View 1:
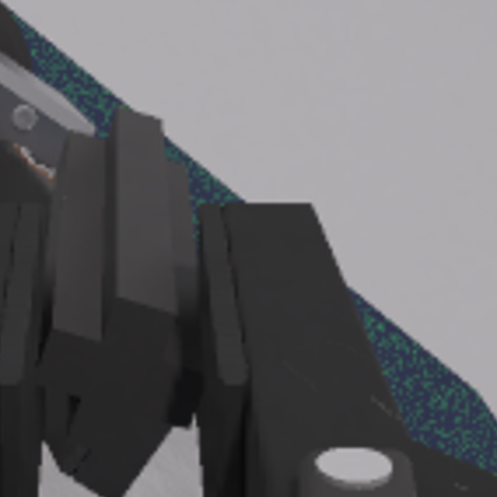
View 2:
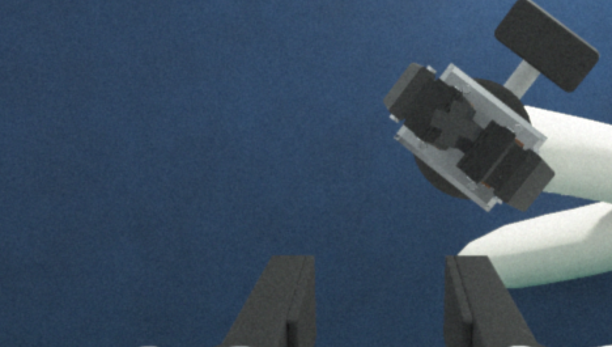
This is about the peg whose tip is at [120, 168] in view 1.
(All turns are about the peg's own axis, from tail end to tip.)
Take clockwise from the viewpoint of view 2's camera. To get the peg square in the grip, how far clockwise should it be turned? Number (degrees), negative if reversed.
+18
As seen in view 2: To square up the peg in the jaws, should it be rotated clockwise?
Yes
